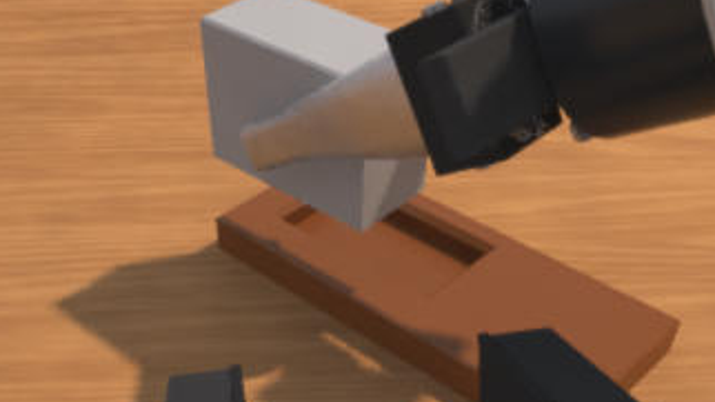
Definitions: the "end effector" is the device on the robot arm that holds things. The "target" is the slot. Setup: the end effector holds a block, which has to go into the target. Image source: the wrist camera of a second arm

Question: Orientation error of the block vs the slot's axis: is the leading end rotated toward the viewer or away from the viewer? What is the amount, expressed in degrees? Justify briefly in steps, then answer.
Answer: If it were straight, the block would be seen about 58° from end-on
It's seen about 58° from end-on
Its back end leans 58 - 58 = 0°
Answer: 0°
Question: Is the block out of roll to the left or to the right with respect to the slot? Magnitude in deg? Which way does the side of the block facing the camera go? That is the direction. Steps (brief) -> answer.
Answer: Across its leading end, its midline runs from (248, 141) to (391, 211)
Matched to the slot, that would run from (249, 140) to (390, 212)
So it's rolled about 1° to the right
Answer: right, 1°
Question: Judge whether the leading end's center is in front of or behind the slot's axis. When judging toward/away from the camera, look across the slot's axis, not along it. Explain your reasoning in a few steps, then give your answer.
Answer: Leading end at (316, 174), slot at (381, 229)
Gap along the axis ≈ 27.1 mm
Pushed straight in, it lands at (316, 260)
Its miss has a component of 31.7 px toward the viewer
Scale that way ≈ 2.12 px/mm
Offset = 31.7 / 2.12 = 15.0 mm
Answer: in front
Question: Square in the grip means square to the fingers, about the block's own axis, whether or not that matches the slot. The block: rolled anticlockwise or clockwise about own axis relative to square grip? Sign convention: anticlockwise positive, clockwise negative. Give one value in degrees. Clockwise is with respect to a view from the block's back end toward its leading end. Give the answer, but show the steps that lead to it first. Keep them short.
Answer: Across its leading end, its midline runs from (248, 141) to (391, 211)
Square in the fingers, that would run from (249, 140) to (390, 212)
So it's rolled about 1° anticlockwise
Answer: 1
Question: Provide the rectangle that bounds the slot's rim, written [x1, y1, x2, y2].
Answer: [280, 175, 487, 293]
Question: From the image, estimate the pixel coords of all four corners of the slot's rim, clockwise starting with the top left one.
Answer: (280, 213), (344, 175), (487, 247), (425, 293)
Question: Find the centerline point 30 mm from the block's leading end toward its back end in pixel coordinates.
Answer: (315, 61)
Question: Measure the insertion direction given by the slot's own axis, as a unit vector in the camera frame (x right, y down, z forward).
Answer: [0.01, 0.68, 0.73]
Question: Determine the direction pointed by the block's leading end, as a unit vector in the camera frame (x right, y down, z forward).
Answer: [0.02, 0.68, 0.73]
